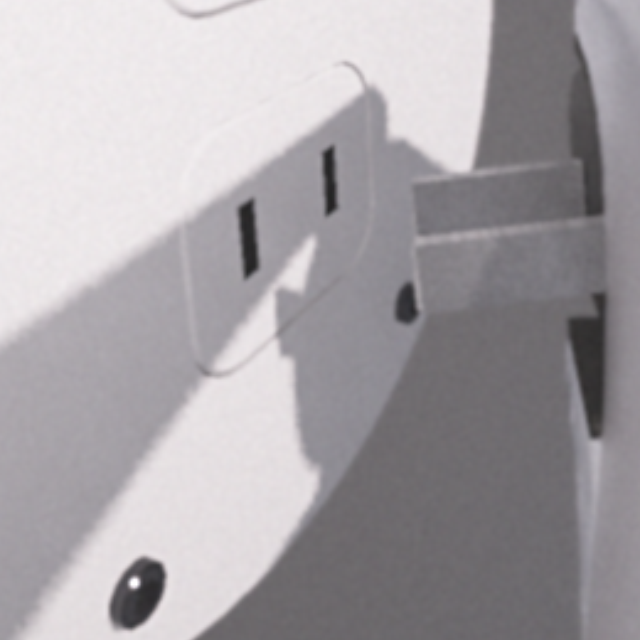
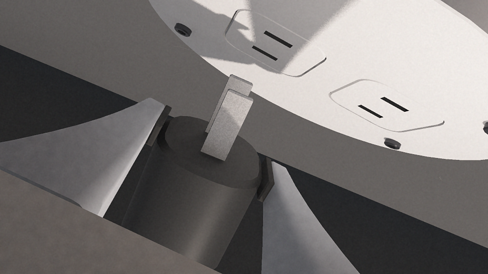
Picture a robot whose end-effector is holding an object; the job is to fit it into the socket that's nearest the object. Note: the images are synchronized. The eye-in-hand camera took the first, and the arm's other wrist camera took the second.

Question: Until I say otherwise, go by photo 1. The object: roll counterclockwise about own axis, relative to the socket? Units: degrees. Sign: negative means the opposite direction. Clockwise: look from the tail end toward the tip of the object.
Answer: -1
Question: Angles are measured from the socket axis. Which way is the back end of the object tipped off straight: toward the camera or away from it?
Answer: The back end is tipped away from the camera.
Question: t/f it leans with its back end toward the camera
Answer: false
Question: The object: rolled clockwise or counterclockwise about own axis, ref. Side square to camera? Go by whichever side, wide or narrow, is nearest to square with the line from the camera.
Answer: Counterclockwise
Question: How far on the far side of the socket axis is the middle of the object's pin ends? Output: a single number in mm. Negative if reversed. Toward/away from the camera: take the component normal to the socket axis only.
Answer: 2.7
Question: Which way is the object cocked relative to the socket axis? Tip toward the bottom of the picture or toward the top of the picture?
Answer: Down
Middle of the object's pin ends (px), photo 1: (412,241)
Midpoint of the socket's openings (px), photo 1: (292,208)
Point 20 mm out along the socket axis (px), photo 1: (489,252)
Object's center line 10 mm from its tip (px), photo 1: (522,228)
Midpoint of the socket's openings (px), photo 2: (271,46)
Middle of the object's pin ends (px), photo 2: (241,86)
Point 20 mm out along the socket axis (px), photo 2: (234,119)
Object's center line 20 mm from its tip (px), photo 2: (209,154)
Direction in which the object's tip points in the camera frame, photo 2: [0.41, -0.84, -0.35]
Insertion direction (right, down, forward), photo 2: [0.44, -0.89, 0.16]
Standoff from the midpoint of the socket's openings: 11.6 mm
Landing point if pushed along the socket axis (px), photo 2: (262,45)
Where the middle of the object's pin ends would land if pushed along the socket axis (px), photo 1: (305,217)
